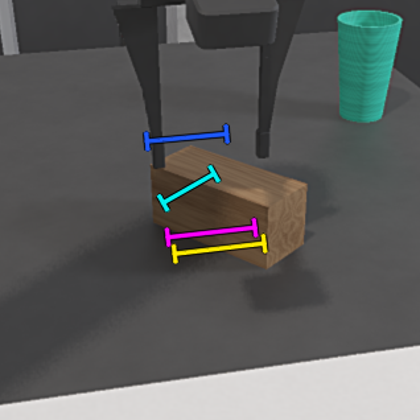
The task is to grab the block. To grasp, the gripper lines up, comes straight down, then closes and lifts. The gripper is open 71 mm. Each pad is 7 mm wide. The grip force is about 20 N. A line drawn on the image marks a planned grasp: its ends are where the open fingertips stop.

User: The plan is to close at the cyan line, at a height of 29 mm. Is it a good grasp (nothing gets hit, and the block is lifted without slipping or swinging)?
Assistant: Yes.
